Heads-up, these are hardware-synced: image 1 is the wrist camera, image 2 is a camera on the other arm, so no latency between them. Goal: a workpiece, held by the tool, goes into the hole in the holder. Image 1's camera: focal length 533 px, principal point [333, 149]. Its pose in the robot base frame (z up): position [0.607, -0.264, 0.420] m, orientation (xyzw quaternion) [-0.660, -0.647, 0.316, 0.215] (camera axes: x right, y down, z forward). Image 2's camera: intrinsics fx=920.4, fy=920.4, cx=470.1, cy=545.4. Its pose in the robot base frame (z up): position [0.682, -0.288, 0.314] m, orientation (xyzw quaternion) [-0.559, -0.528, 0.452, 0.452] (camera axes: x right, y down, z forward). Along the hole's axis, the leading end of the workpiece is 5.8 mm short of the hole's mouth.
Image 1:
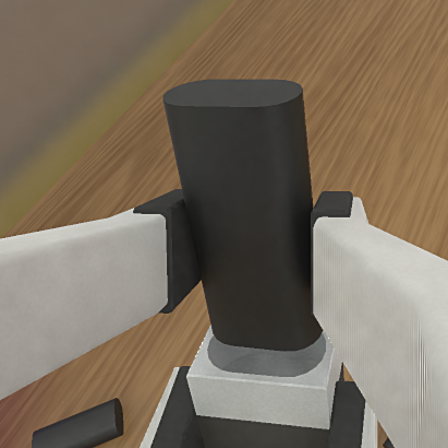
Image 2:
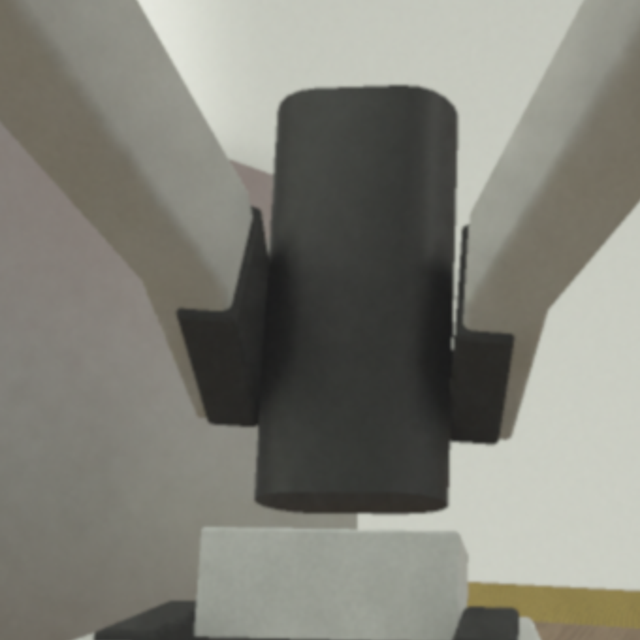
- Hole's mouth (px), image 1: [266, 345]
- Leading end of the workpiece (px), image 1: [267, 324]
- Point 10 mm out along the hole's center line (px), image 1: [262, 316]
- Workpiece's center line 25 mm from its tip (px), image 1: [255, 244]
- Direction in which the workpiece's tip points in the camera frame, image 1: [0.06, 0.90, 0.44]
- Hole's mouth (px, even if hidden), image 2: [344, 540]
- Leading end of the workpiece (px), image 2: [351, 503]
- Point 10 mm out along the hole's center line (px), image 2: [347, 473]
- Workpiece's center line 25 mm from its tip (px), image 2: [358, 343]
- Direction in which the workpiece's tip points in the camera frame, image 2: [-0.02, 0.99, -0.16]
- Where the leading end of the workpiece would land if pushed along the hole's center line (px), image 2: [350, 542]
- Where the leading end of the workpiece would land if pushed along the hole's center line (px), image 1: [270, 340]
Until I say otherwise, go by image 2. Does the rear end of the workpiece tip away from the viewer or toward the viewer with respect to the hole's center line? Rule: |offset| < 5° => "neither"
neither
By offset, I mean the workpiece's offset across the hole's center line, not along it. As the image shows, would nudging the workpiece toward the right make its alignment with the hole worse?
Yes
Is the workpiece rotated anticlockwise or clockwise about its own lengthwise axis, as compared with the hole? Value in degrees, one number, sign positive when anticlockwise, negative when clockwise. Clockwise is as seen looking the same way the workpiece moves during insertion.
-2
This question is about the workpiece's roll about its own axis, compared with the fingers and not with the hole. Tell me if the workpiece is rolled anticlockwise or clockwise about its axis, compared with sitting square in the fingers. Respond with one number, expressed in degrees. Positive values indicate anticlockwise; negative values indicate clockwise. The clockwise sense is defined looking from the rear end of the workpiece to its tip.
-7
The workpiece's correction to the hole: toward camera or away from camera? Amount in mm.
Toward camera, 1.5 mm.
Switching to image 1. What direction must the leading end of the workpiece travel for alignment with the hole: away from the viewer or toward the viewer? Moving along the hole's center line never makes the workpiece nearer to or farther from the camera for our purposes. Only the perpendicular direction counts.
Toward
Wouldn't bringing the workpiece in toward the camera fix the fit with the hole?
Yes
